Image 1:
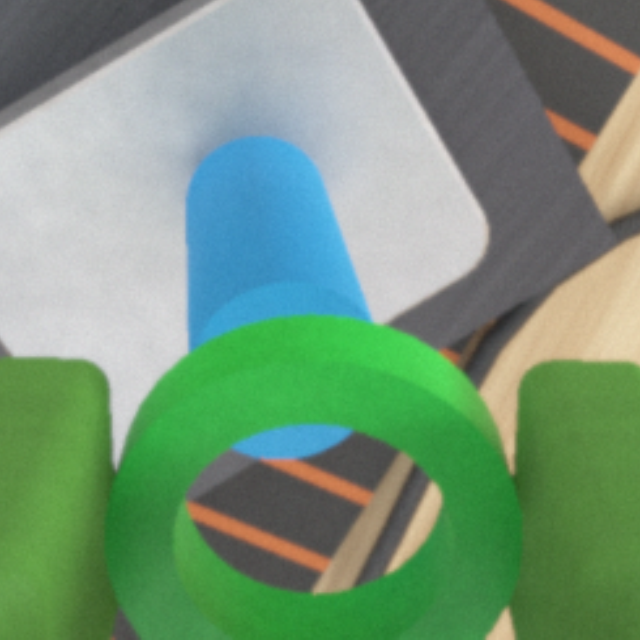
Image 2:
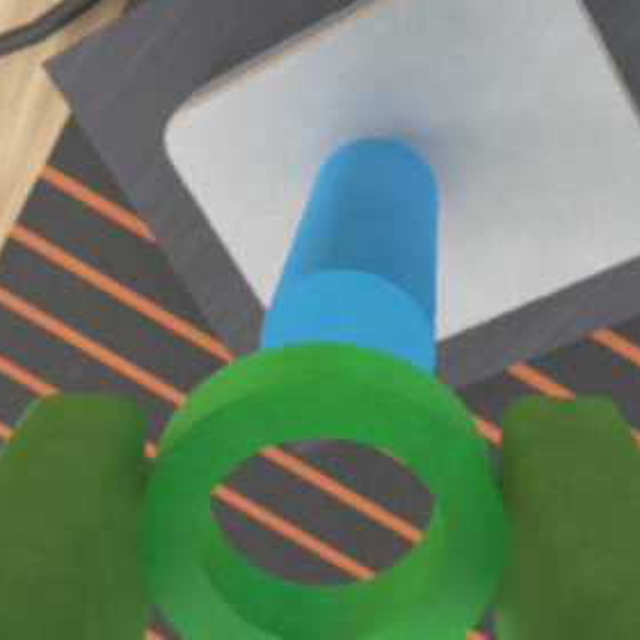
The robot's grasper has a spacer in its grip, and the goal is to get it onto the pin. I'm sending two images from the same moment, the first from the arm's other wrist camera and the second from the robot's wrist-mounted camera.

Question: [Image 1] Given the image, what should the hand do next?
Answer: Swing the spacer's rear end 8° to the right, pivoting on its leading end. Shift the spacer 2.1 mm away from the viewer. Then slide it straight on.
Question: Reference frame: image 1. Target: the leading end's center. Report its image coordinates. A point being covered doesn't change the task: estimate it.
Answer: (313, 485)
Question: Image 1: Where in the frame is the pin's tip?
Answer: (287, 372)
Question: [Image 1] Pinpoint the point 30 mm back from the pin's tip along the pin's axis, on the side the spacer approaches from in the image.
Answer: (332, 620)
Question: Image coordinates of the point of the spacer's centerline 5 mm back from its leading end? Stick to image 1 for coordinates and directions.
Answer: (313, 534)
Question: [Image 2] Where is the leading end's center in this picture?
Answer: (322, 491)
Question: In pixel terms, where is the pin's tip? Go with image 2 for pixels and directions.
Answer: (346, 348)
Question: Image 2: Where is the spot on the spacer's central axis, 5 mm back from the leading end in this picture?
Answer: (322, 533)
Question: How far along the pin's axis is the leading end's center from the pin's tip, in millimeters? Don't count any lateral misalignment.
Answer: 19.2 mm
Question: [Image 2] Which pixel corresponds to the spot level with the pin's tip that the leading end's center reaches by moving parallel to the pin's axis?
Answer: (345, 365)
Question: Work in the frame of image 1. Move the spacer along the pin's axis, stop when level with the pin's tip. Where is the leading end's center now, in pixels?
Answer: (288, 351)
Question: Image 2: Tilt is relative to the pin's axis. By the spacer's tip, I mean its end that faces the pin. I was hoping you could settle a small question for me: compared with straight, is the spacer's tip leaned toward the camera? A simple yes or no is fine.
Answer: No
